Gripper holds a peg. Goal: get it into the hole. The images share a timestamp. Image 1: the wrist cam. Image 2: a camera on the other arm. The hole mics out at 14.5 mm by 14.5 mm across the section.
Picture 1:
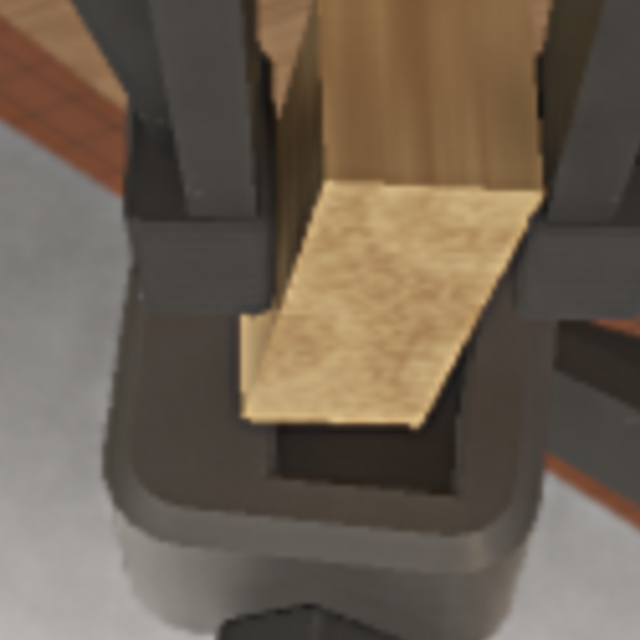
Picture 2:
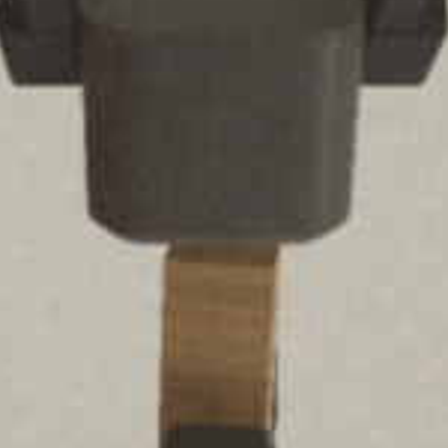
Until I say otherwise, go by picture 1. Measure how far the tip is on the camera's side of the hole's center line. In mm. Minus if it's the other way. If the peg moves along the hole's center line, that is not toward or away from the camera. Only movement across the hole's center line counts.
-0.6

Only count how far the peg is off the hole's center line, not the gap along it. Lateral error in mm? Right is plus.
-3.6 mm

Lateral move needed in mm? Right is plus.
3.6 mm

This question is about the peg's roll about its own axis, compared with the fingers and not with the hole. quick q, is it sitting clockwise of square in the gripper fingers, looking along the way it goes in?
no

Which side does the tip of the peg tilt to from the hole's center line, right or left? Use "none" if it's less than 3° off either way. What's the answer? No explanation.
Left

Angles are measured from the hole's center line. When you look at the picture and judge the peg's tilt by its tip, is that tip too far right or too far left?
The tip is too far left.

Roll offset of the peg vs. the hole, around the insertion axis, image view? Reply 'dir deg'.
ccw 8

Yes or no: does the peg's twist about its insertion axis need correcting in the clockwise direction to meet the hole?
Yes

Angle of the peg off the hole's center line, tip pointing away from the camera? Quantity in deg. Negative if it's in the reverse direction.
-1

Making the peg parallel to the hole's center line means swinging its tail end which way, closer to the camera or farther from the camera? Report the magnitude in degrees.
Closer, 1°
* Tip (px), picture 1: [328, 338]
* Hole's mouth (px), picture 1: [371, 393]
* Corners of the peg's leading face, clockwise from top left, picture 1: [238, 253], [411, 261], [420, 424], [242, 419]
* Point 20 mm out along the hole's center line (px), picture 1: [379, 288]
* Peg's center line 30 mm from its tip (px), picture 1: [405, 149]
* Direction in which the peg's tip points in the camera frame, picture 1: [-0.18, 0.33, 0.93]
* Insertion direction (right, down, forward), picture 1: [-0.02, 0.32, 0.95]
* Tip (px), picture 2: [225, 243]
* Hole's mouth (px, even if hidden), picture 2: [230, 194]
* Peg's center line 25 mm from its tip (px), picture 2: [217, 417]
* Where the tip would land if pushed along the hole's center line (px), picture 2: [226, 179]
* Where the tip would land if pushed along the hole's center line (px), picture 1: [327, 384]

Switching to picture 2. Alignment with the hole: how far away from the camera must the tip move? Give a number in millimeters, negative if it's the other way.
-3.6
